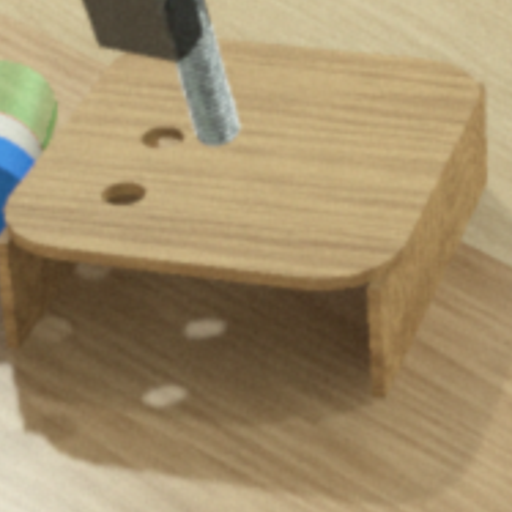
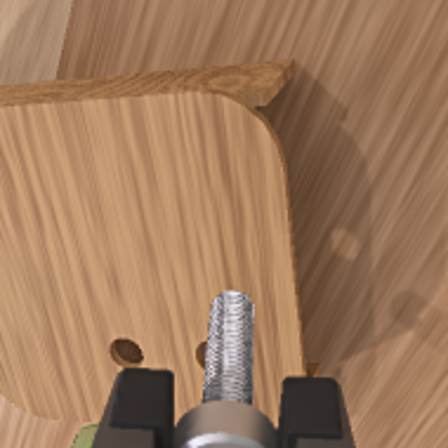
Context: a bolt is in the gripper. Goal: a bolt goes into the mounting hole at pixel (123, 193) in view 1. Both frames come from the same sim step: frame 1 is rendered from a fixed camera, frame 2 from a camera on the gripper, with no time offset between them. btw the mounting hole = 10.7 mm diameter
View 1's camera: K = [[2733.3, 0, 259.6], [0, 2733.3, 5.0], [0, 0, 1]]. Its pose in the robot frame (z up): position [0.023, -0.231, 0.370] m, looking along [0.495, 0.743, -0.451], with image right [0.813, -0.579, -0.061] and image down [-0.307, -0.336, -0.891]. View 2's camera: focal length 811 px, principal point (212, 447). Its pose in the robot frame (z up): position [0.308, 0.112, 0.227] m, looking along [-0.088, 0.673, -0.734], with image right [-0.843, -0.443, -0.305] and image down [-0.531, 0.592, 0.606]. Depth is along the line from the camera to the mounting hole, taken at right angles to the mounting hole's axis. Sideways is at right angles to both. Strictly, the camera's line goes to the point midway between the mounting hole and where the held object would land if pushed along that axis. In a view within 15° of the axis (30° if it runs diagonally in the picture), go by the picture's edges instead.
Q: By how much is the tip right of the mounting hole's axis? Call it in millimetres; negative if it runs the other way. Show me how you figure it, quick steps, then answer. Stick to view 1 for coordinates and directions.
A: Tip at (218, 132), mounting hole at (123, 193)
Gap along the axis ≈ 31.3 mm
Pushed straight in, it lands at (227, 253)
Its miss has a component of 98.3 px right
Scale that way ≈ 4.35 px/mm
Offset = 98.3 / 4.35 = 22.6 mm
Answer: 22.6
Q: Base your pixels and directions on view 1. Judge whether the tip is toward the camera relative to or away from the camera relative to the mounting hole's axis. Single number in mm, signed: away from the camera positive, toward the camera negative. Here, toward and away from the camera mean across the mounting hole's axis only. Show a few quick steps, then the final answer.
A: View 1: tip at (218, 132), mounting hole at (123, 193)
View 2: tip at (232, 308), mounting hole at (213, 357)
Let g be the gap along the axis, d the offset away from view 1's camera, and s the offset to the right in view 1
s ≈ 22.6 mm
In view 1 it looks 11.3 mm out along the axis: 0.86 g + 0.51 d - 0.01 s = 11.3
In view 2 it looks -1.7 mm across the axis (right is positive): -0.56 d - 0.83 s = -1.7
Solving: g = 31.5 mm, d = -30.5 mm
Answer: -30.5
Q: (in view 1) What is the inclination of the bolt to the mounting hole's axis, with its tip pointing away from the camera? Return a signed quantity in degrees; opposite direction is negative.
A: 13
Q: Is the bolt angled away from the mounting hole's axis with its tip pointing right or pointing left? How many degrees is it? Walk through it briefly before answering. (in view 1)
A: Tip at (218, 132)
20 mm back along its center line: (199, 65)
If it were straight, that would be at (211, 52)
The difference has a component of 13.7 px left
At about 4.63 px/mm, that's 13.7 / 4.63 = 3.0 mm
Its back end leans asin(3.0 / 20) = 9° that way, so its tip points right
Answer: Right, 9 deg
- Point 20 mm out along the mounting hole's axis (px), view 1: (116, 119)
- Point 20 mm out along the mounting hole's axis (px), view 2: (190, 396)
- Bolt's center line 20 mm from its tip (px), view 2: (229, 359)
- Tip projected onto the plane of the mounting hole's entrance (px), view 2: (268, 248)
